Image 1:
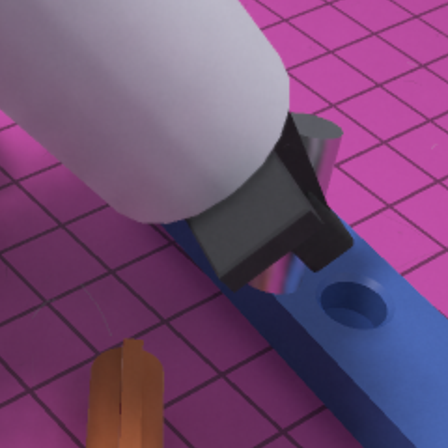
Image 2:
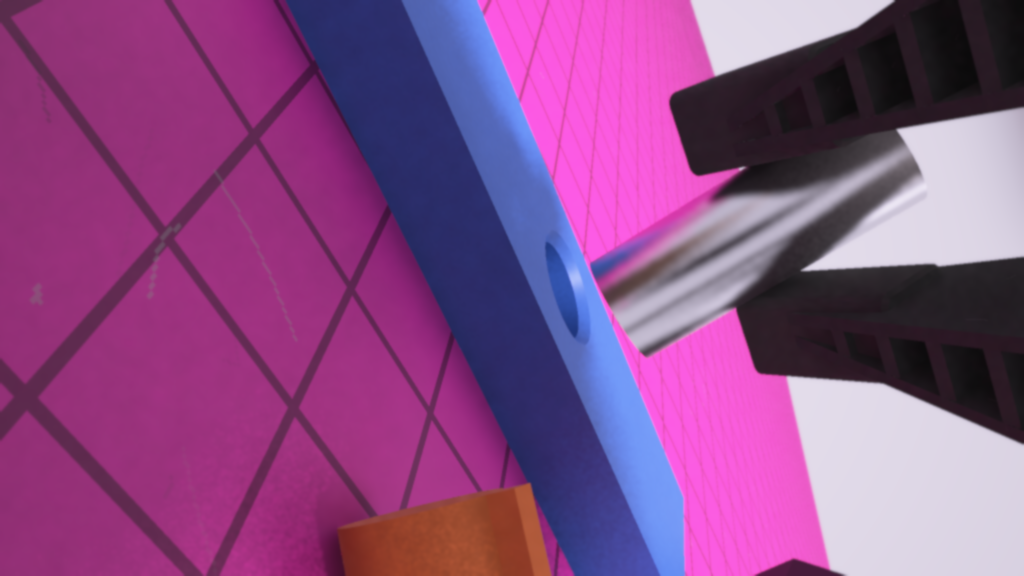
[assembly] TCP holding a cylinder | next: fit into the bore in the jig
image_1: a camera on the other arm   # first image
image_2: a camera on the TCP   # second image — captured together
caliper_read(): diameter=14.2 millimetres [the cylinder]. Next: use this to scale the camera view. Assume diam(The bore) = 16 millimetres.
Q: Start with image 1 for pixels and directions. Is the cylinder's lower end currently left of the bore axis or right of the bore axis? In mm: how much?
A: 20.0 mm left
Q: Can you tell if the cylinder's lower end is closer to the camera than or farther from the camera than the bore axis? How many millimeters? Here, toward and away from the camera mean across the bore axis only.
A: 14.9 mm closer
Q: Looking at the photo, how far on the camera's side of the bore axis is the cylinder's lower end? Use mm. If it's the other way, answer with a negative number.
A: 14.9
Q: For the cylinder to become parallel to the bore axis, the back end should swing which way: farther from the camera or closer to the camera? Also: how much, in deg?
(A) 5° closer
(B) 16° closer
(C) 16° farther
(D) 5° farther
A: B
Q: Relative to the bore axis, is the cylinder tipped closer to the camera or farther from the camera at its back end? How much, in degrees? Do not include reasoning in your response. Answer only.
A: 16° farther
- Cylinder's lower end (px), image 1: (269, 278)
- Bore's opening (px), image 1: (355, 300)
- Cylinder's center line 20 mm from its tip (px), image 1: (290, 198)
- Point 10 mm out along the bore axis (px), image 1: (366, 269)
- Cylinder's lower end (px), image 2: (619, 310)
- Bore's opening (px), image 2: (568, 287)
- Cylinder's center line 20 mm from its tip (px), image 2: (760, 226)
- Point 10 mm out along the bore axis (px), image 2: (628, 269)
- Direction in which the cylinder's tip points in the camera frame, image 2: [-0.83, 0.52, 0.21]
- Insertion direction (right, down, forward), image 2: [-0.91, 0.28, 0.32]
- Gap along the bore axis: 12.0 mm
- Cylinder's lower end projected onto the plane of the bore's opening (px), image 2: (532, 334)
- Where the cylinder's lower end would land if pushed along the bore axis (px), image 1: (259, 315)
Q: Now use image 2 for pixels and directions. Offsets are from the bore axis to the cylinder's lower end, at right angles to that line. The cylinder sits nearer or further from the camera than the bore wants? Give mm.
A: Nearer, 24.4 mm.
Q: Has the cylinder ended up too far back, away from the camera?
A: No
